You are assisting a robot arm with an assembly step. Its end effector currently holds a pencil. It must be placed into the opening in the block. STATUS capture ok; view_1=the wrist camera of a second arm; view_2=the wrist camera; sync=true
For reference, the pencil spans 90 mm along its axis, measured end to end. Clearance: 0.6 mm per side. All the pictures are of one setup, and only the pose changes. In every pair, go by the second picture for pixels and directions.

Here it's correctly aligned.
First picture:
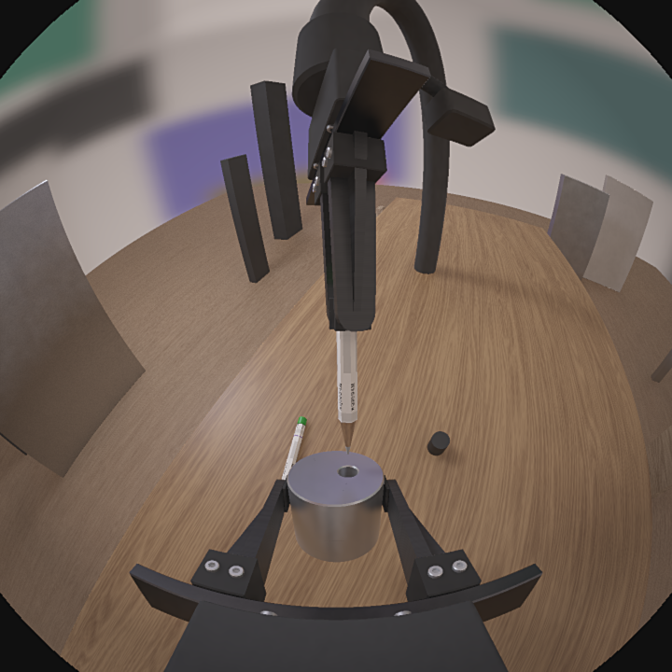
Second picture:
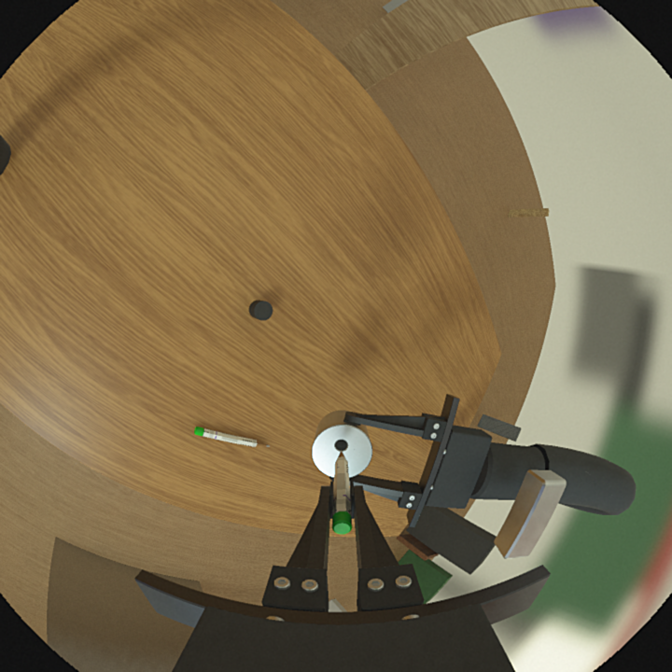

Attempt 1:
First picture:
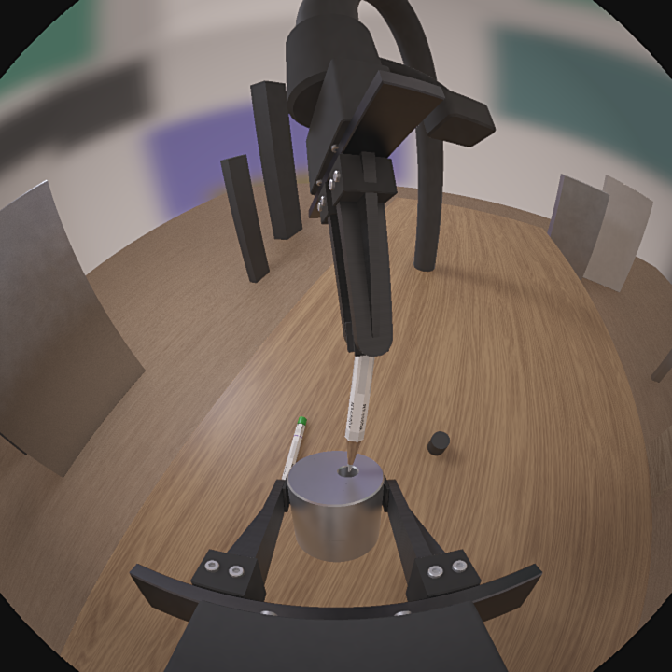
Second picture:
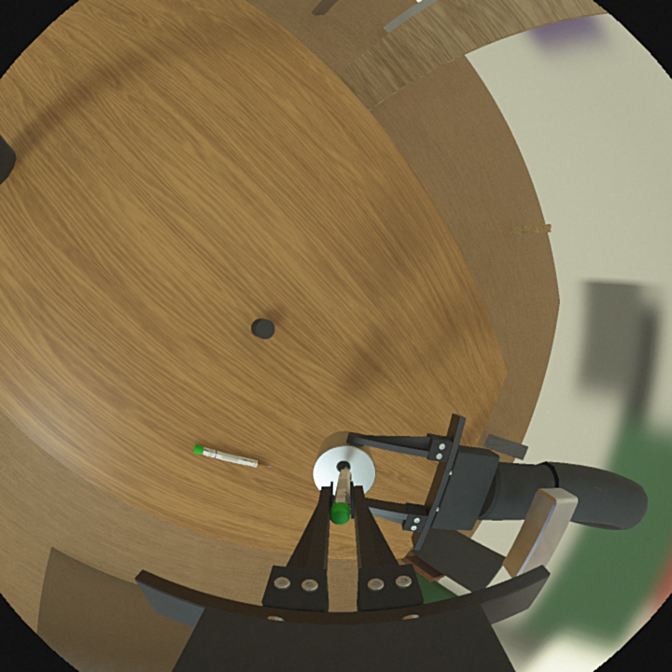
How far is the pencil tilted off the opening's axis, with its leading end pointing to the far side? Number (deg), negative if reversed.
8.1

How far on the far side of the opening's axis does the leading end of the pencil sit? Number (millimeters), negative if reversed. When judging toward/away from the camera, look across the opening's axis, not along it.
-0.1

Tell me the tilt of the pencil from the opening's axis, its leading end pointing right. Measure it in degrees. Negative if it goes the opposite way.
1.9
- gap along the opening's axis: 1.2 mm

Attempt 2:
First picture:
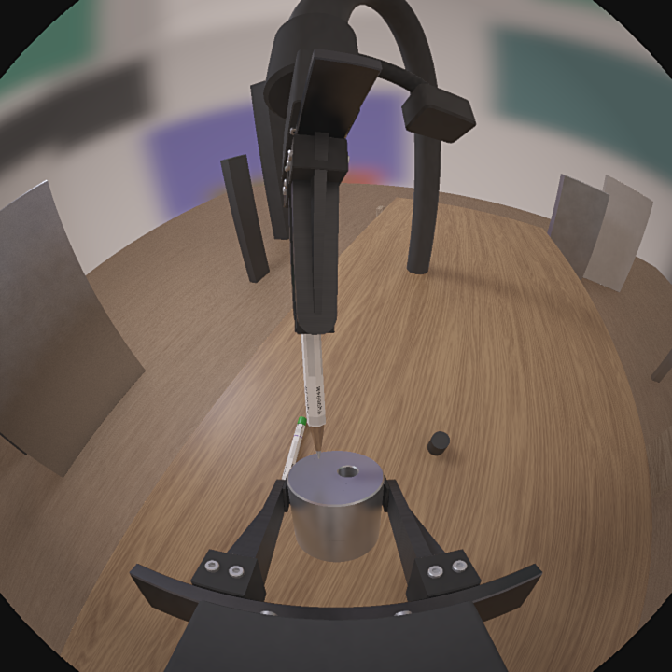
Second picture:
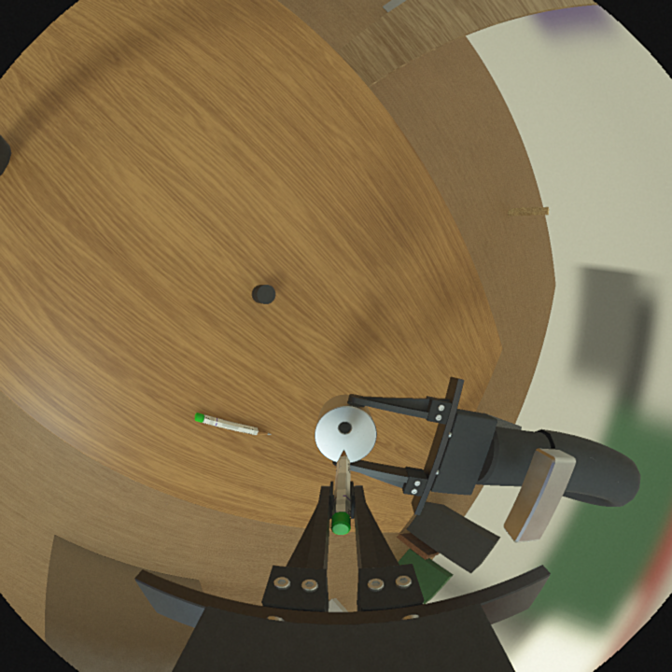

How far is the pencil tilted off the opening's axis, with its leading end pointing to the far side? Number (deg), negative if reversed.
-0.9

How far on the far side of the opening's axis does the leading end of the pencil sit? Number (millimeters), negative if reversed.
14.1

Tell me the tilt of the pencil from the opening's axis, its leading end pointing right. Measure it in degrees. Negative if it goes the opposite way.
1.7
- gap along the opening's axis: 9.9 mm

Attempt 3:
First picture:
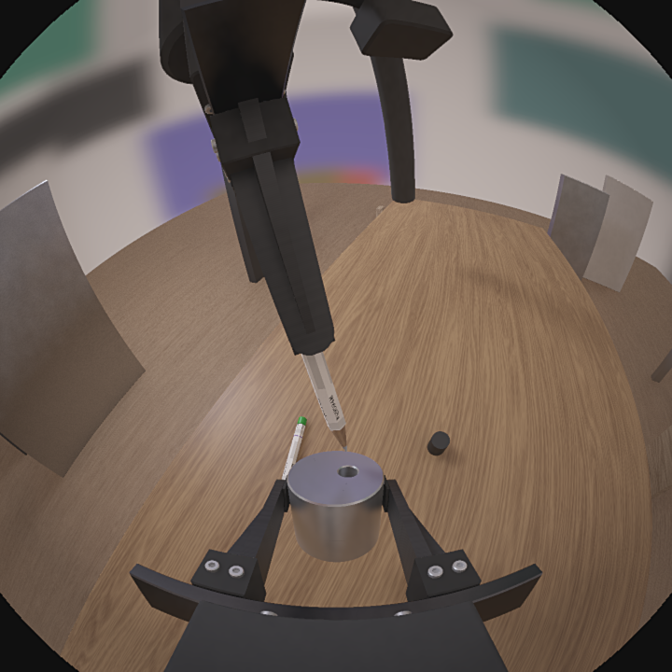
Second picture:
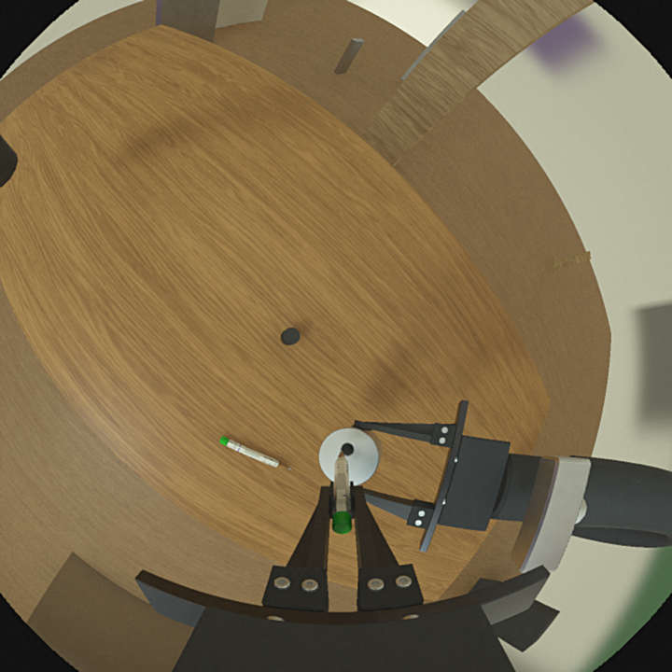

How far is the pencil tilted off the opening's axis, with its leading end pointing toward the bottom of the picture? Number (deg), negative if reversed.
-17.5

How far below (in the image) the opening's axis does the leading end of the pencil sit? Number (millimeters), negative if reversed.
0.1

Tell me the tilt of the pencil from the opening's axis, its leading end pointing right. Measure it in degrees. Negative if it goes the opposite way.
-12.3
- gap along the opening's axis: 11.0 mm
